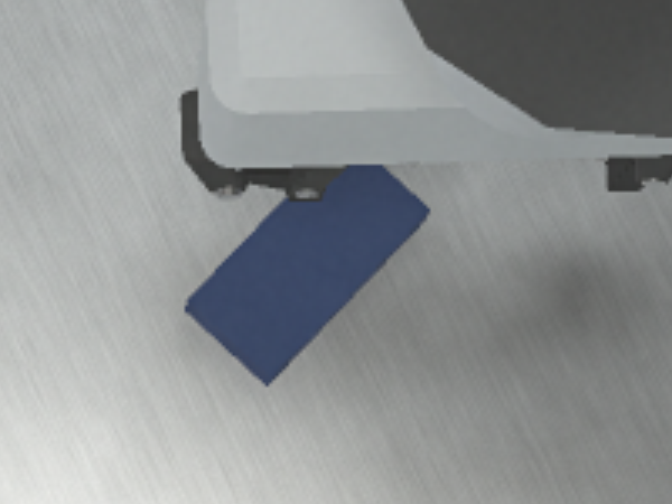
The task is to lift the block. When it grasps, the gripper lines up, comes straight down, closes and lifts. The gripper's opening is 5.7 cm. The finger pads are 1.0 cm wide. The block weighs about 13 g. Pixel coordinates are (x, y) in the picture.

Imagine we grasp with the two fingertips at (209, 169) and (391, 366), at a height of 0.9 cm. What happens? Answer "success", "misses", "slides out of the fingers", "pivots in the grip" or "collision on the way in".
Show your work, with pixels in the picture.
Way in: clear.
The fingers overlap it by 0.3 cm from their tips.
Width at the pads: 2.4 cm
Once gripped, the pads press on it about 5° from head-on.
Weight: about 13 g
Center of mass: (307, 260), 0.3 cm horizontally from the middle of where it's gripped
The pads can hold that.
Answer: success
